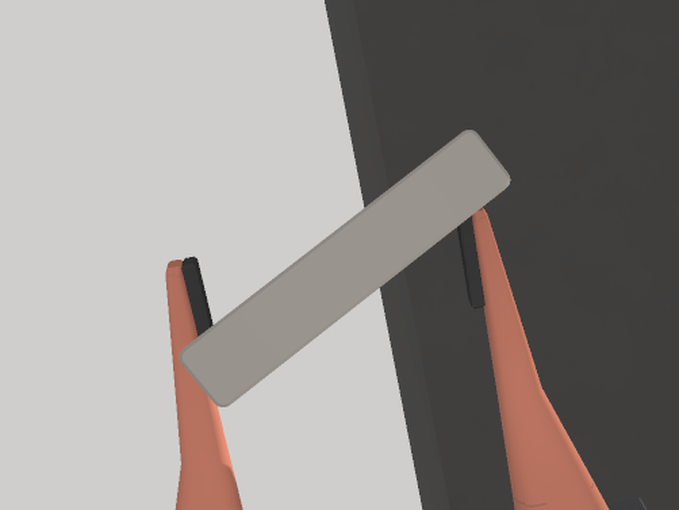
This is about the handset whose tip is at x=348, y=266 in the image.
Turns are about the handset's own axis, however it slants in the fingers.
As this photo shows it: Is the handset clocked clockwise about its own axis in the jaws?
No

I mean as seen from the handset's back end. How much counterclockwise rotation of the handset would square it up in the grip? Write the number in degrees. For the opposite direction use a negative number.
28

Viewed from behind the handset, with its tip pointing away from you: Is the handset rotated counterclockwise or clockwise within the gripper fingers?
Clockwise

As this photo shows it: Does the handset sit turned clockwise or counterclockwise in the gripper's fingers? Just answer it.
Counterclockwise
